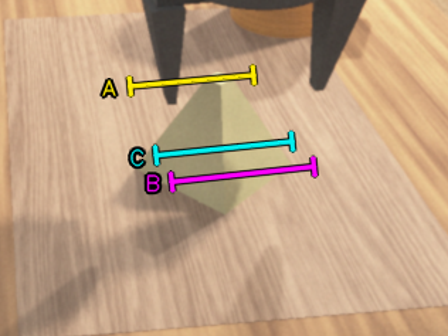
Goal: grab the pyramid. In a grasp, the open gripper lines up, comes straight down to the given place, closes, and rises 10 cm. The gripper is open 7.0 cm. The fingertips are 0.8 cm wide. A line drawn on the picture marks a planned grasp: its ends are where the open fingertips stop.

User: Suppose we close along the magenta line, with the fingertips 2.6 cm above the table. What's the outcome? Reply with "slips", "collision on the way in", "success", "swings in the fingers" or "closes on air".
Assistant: closes on air
